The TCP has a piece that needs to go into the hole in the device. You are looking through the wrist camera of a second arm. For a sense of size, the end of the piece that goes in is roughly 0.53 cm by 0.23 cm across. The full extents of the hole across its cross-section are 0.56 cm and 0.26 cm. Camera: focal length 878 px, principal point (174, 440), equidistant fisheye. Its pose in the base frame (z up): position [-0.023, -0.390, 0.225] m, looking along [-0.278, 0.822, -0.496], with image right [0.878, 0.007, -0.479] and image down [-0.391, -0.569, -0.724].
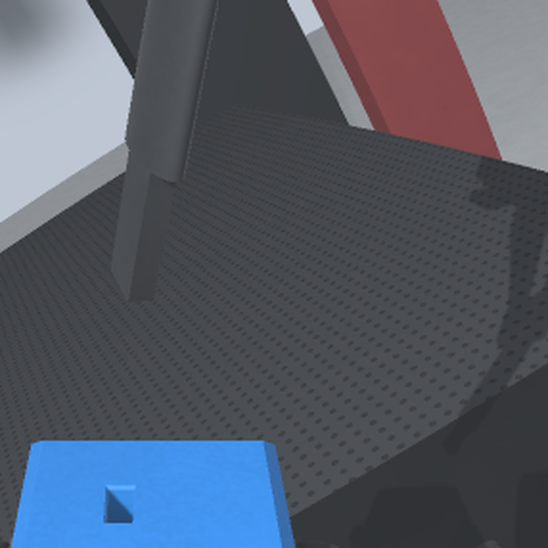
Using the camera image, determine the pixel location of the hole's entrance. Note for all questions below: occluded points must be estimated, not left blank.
(120, 503)

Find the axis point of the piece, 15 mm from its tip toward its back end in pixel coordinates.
(158, 128)

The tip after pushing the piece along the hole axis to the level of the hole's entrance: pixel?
(134, 503)

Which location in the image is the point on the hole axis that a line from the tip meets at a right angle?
(115, 286)

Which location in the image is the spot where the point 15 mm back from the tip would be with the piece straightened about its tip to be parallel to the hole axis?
(130, 119)

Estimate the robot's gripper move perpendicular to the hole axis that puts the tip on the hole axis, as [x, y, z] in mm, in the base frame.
[-1.2, -0.1, 0.7]

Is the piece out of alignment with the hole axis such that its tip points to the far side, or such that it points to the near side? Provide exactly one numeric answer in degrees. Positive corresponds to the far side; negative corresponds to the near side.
7.5

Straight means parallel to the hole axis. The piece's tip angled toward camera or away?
away

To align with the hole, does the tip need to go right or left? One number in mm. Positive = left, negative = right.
1

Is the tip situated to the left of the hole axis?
No

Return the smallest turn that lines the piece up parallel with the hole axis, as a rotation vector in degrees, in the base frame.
[-6, -9, 3]

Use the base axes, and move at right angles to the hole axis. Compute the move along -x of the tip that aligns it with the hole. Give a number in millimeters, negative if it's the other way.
1

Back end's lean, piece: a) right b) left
a

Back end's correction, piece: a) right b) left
b

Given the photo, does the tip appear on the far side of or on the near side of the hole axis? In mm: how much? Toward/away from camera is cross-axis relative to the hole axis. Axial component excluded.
0 mm

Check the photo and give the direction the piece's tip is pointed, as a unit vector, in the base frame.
[-0.62, 0.11, -0.78]

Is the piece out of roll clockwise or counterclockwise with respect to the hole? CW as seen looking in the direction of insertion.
Counterclockwise

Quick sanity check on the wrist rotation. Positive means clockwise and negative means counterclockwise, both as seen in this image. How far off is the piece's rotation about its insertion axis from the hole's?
-20.0°

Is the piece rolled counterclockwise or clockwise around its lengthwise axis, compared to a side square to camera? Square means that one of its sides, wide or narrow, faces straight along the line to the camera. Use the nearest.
Counterclockwise
